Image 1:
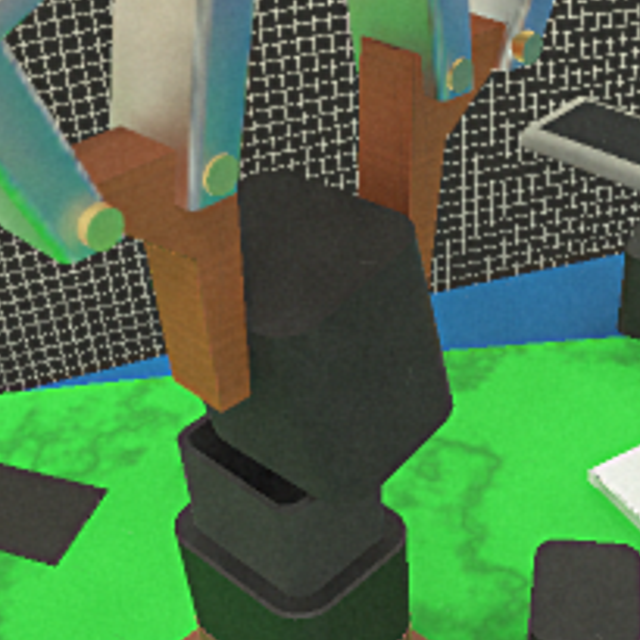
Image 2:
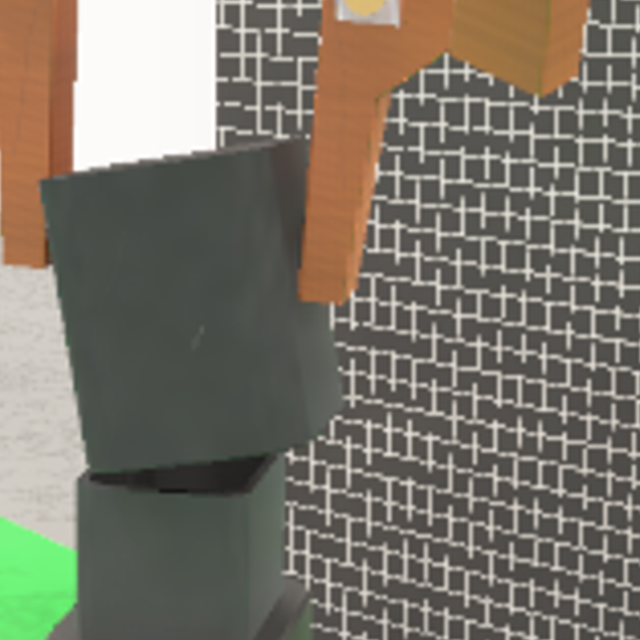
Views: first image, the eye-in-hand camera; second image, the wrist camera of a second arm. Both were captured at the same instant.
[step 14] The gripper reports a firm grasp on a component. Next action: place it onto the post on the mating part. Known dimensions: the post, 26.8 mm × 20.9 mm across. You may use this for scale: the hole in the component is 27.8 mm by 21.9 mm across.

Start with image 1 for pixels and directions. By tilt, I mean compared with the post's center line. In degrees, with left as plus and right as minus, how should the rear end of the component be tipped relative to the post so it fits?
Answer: -9.6°
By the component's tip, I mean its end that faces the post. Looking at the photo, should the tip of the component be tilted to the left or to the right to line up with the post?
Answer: To the left.
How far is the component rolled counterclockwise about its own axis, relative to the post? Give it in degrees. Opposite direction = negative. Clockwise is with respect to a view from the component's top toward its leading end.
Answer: 0.0
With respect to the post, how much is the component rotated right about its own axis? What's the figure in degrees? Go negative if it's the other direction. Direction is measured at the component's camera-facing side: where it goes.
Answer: 0.0
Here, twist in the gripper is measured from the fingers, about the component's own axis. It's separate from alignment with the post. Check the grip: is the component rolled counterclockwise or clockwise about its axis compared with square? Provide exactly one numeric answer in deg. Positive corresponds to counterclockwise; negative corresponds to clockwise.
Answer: -0.5
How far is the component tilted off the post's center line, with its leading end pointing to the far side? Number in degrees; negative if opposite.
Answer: 4.5
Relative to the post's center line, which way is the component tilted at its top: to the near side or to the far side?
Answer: near side
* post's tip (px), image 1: (276, 441)
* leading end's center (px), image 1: (331, 413)
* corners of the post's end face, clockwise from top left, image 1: (168, 438), (266, 372), (388, 444), (288, 521)
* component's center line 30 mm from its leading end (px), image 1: (279, 259)
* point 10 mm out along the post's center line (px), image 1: (269, 390)
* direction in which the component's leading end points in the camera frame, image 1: [0.20, 0.63, 0.75]
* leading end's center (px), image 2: (220, 437)
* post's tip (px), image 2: (184, 462)
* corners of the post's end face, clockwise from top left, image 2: (68, 486), (128, 431), (290, 441), (246, 498)
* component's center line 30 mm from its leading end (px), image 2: (179, 178)
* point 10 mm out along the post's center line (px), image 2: (184, 381)
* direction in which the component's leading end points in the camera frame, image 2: [0.14, 0.97, 0.19]
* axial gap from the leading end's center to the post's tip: 5.1 mm
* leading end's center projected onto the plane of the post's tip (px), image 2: (220, 479)
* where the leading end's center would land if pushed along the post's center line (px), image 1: (333, 439)
